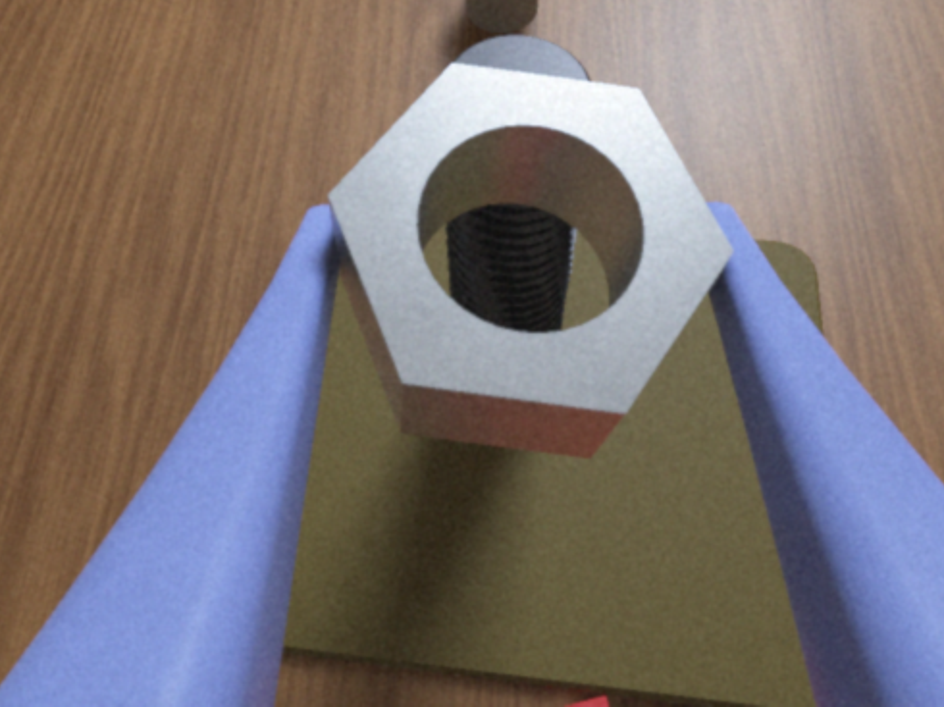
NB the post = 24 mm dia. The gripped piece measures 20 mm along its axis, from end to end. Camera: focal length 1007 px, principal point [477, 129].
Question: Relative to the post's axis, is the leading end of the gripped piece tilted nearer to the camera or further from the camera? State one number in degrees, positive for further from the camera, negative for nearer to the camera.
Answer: 6
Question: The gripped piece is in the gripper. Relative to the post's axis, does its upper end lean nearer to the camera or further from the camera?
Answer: Nearer
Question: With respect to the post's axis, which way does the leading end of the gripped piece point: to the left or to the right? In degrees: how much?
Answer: 5° left
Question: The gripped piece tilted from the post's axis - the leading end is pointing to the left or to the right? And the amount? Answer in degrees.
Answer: 5° left
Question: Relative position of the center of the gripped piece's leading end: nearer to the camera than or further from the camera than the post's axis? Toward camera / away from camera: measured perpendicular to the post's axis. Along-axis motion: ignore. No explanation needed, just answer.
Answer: Nearer
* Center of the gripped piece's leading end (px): [511, 291]
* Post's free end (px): [517, 89]
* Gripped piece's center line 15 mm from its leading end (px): [525, 243]
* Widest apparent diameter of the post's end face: 144 px
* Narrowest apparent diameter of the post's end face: 111 px
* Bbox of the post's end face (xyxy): [444, 35, 589, 148]
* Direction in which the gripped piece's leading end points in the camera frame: [-0.08, 0.50, 0.86]
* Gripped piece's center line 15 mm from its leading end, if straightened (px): [514, 229]
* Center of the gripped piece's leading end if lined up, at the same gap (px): [517, 72]
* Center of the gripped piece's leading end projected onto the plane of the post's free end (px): [510, 306]
